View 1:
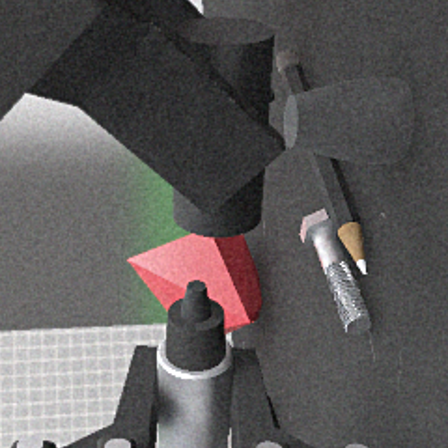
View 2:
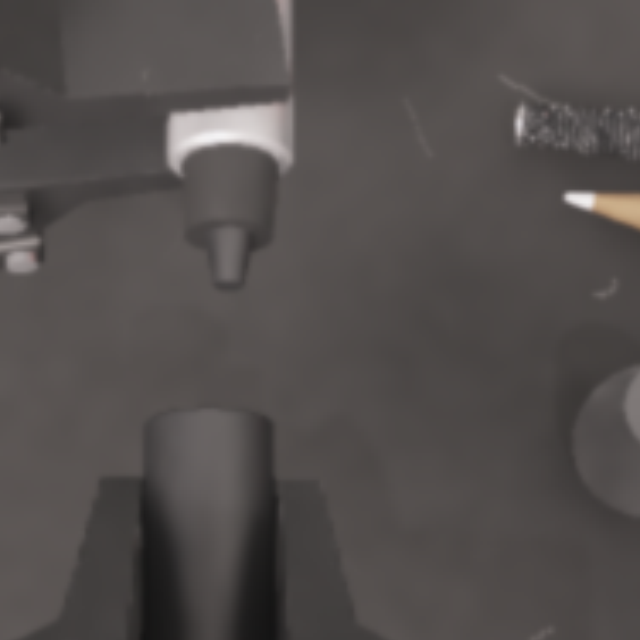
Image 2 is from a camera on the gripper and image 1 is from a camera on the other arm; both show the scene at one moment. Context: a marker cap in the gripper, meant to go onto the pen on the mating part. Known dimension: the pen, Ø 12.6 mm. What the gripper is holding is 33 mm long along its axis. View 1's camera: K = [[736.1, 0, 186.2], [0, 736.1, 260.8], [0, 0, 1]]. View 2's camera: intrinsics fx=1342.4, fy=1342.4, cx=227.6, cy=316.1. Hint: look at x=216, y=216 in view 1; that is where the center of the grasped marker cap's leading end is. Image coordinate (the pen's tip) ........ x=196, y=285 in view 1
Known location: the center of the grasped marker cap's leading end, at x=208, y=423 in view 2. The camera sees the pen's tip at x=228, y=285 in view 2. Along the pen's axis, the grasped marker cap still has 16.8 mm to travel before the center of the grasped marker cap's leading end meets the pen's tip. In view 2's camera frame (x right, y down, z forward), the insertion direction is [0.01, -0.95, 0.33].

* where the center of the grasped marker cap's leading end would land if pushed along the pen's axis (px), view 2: x=211, y=294
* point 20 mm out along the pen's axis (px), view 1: x=198, y=194
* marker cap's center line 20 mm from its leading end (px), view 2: x=208, y=588
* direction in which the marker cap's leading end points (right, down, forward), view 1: [-0.01, 0.85, 0.53]
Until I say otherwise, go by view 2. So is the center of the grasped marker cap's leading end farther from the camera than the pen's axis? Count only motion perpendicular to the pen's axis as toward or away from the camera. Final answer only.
yes
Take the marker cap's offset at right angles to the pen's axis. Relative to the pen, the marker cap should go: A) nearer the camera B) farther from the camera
A
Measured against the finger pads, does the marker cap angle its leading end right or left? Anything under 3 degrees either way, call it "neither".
neither
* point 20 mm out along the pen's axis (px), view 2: x=226, y=442
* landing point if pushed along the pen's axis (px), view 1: x=214, y=292
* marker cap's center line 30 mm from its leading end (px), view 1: x=222, y=49
